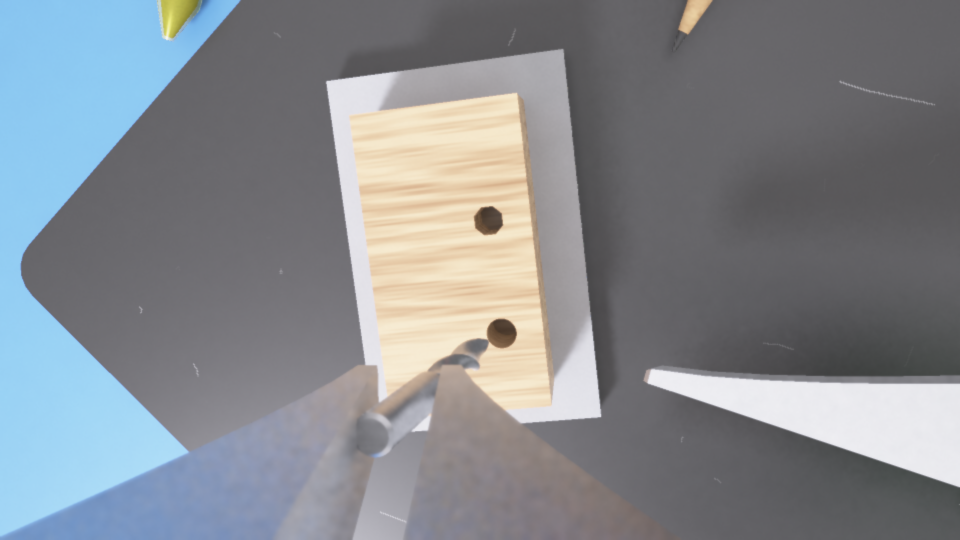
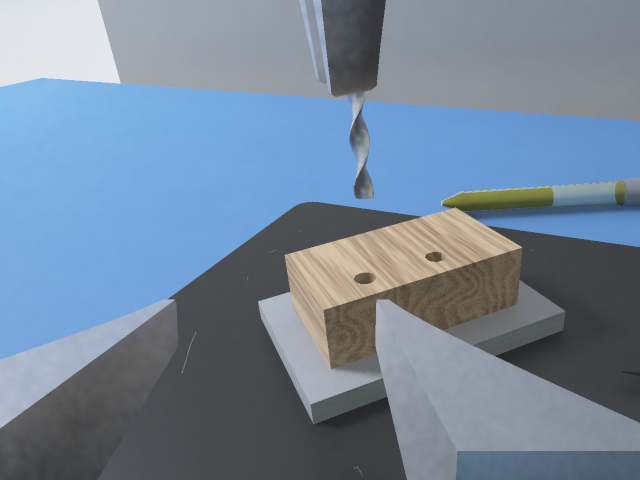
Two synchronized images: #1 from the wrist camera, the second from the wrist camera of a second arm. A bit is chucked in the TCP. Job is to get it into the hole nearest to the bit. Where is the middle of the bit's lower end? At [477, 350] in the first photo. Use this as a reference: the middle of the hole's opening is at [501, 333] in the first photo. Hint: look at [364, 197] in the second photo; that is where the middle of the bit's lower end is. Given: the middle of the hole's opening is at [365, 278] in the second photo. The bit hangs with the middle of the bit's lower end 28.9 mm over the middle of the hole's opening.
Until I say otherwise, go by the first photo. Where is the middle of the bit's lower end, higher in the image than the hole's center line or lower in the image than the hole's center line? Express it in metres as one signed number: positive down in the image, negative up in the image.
-0.0026
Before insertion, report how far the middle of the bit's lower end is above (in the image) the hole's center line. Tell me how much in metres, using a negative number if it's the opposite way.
0.0026
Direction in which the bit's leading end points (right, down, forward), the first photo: [0.24, -0.10, 0.96]
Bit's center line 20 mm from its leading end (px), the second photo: [359, 136]
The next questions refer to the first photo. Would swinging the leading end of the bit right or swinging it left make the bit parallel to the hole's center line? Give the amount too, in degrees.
Left, 7°
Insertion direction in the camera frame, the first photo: [0.12, -0.14, 0.98]
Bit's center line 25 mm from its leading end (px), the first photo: [444, 376]
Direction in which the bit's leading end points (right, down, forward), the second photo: [0.11, 0.93, 0.34]
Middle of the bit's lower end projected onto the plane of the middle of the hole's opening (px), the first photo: [491, 323]
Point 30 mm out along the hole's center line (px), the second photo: [358, 199]
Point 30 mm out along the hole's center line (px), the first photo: [488, 363]
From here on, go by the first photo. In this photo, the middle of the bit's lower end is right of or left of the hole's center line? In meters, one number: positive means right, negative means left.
-0.0025
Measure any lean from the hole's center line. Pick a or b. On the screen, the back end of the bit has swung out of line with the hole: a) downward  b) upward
b
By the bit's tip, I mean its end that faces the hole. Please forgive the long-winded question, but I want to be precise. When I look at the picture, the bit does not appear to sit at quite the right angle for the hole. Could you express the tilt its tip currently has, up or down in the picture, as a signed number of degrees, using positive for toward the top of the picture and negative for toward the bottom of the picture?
-2°
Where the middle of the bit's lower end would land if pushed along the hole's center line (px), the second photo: [369, 273]
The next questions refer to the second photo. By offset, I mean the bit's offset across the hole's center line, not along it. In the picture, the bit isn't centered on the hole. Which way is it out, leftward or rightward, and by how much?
Rightward, 1.8 mm
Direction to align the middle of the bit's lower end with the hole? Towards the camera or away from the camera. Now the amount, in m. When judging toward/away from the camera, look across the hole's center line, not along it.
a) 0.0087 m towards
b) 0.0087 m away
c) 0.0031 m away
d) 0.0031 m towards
d
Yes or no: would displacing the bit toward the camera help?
Yes
